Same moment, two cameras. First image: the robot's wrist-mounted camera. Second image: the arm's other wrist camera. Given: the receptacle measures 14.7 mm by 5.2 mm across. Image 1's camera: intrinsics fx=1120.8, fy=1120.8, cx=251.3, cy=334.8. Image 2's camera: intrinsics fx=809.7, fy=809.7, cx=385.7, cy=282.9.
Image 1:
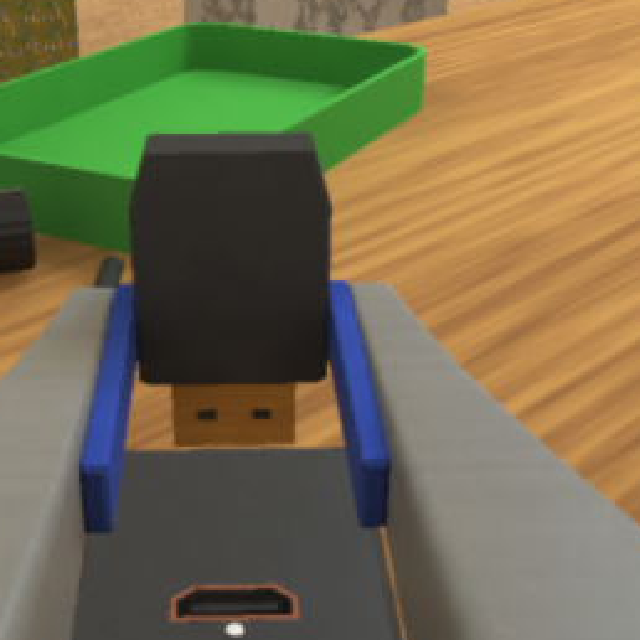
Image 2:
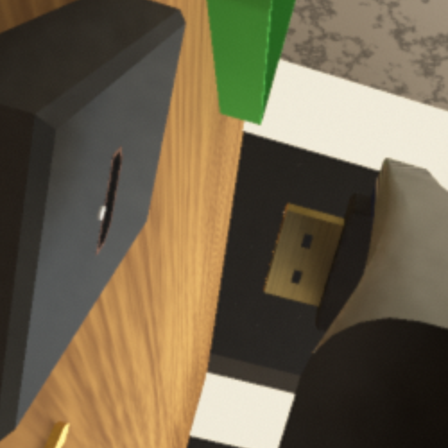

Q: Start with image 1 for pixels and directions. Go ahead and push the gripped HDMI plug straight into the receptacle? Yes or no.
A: Yes. It's lined up and straight, so push it straight in.
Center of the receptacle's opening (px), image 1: (234, 602)
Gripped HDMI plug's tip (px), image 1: (234, 436)
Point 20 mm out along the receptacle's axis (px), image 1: (232, 470)
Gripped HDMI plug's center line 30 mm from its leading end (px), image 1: (230, 193)
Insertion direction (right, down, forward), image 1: [0.01, 0.89, 0.45]
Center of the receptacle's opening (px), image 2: (110, 198)
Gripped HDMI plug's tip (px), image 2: (275, 245)
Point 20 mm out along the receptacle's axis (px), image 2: (244, 235)
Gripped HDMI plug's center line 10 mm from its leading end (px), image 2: (339, 262)
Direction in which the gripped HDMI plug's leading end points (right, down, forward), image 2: [-0.95, -0.26, -0.15]
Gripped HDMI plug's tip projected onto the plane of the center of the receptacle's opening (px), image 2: (110, 200)
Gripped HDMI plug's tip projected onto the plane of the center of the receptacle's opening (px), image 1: (236, 602)
